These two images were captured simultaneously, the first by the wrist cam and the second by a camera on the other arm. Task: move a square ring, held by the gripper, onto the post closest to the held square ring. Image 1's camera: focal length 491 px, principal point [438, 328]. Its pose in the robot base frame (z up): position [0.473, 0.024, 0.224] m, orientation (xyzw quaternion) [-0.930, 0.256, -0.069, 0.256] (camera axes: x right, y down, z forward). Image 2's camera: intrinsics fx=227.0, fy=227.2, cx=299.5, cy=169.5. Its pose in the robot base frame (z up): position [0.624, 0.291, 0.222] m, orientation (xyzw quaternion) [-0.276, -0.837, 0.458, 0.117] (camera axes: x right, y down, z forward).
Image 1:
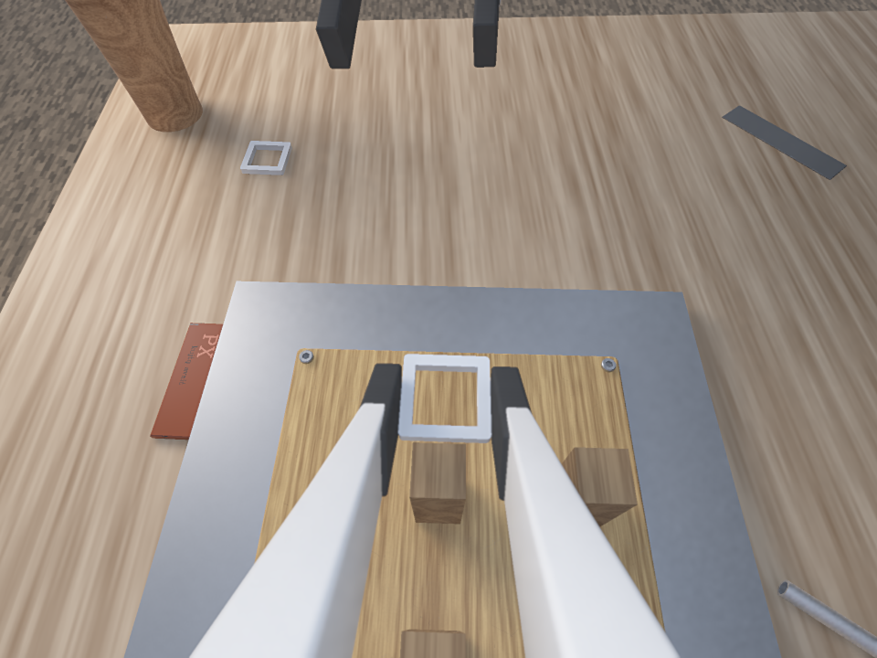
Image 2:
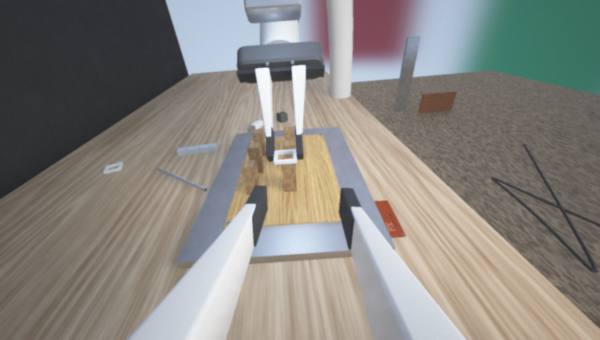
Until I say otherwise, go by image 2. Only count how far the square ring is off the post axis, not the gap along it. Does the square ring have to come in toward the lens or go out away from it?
out

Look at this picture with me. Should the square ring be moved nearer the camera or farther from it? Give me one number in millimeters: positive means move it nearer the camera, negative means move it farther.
-18.1 mm

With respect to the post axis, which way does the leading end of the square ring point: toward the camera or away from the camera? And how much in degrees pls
0°

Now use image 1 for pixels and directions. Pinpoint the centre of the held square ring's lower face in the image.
[445, 399]

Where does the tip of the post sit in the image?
[438, 469]

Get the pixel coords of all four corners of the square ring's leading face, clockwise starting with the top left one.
[404, 359], [488, 362], [490, 443], [398, 440]

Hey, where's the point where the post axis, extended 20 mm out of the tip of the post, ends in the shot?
[438, 451]

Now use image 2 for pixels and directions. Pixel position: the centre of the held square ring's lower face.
[285, 158]

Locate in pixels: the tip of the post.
[288, 160]

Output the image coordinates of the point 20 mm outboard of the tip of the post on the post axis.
[286, 147]

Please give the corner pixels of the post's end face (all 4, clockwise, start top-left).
[281, 158], [294, 157], [294, 163], [281, 164]

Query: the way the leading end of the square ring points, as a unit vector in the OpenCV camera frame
[0.07, 0.83, 0.56]

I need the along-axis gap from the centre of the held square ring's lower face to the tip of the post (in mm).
15.3

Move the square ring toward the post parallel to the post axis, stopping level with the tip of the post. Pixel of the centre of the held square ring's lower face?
[286, 168]

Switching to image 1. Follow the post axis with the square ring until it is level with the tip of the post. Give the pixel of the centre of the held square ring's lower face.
[445, 416]

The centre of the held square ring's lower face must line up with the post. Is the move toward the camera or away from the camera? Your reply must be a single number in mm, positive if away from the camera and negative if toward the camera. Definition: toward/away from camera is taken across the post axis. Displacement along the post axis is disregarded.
-18.2

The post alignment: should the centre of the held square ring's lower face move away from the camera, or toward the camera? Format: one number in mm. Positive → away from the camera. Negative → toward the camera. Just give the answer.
-18.2

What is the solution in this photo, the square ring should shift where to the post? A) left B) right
A
